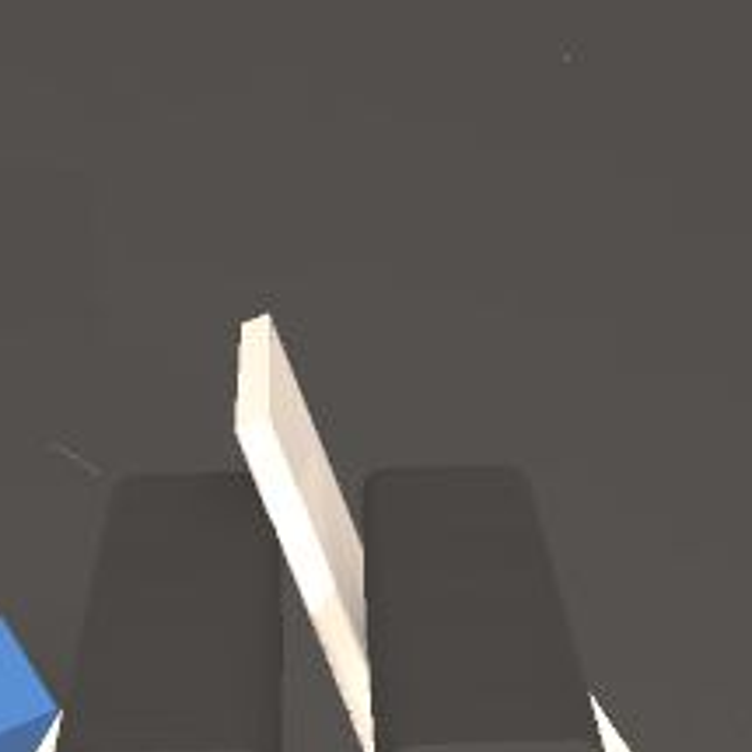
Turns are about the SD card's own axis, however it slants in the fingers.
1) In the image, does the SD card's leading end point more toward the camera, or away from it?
Away

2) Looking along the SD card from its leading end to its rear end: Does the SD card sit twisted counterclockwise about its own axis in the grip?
No
